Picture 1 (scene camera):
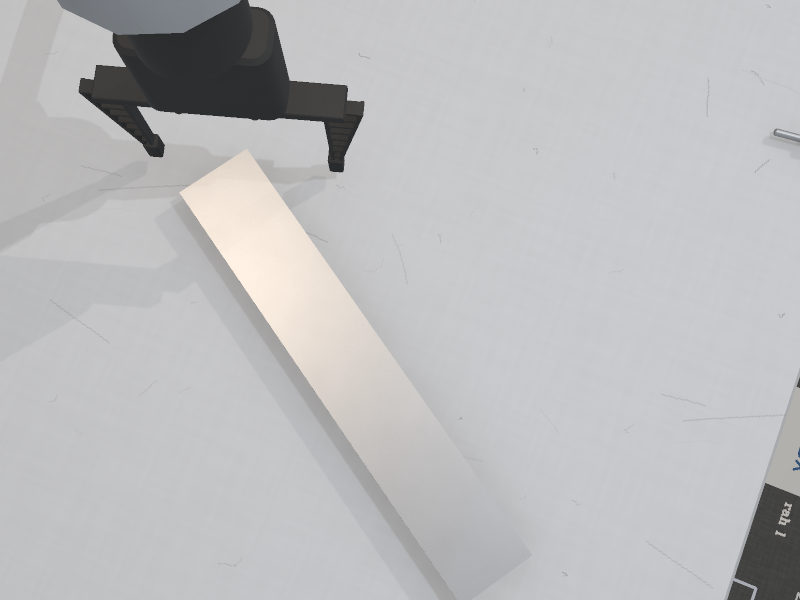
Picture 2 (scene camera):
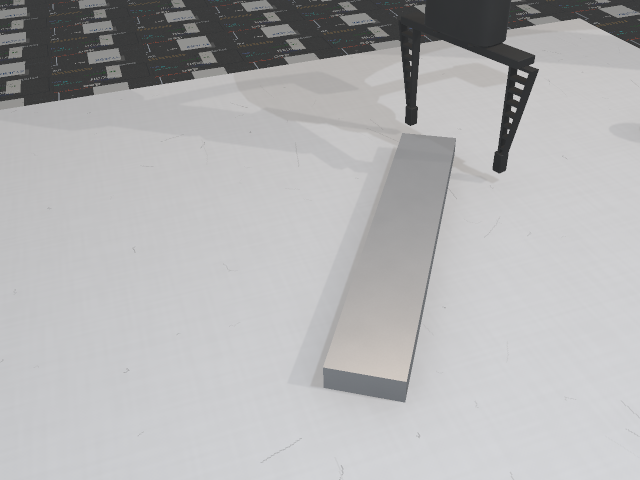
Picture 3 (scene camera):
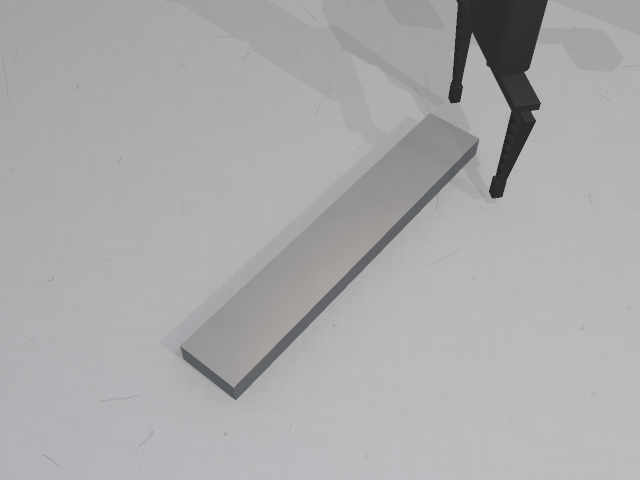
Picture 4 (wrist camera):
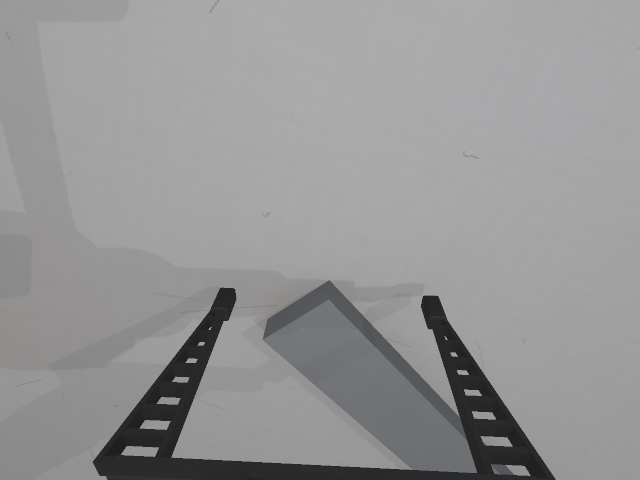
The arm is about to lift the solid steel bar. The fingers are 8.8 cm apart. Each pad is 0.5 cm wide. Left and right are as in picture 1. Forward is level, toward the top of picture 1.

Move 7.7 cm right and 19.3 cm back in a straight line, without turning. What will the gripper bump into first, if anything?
The solid steel bar
